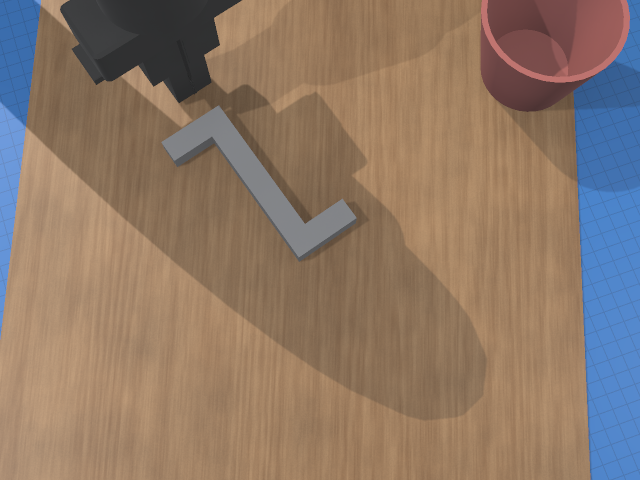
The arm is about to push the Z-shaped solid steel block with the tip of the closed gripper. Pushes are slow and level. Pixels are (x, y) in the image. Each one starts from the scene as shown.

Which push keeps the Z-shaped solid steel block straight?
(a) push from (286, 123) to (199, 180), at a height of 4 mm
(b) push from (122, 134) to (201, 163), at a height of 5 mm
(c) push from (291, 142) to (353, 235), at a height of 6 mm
(b)
